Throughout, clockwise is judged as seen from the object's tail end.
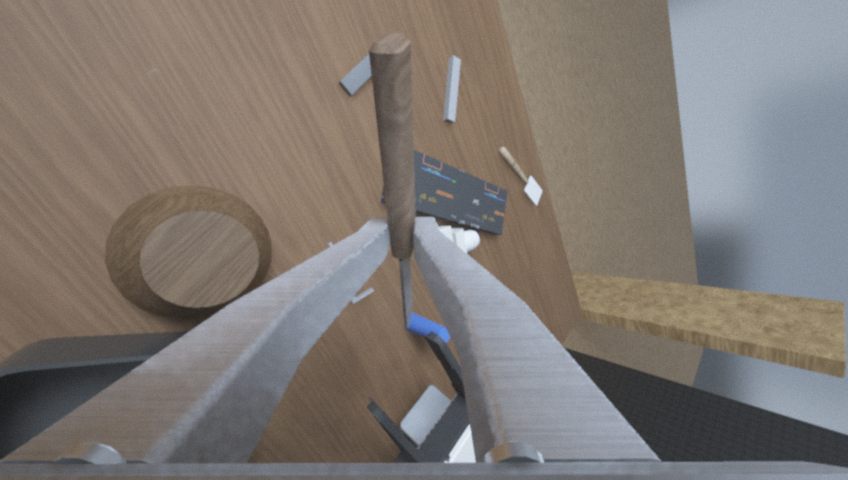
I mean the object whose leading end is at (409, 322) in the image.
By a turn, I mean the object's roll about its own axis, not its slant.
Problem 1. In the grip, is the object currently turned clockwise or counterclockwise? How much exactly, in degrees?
11° clockwise
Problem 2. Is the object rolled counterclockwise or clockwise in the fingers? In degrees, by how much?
11° clockwise
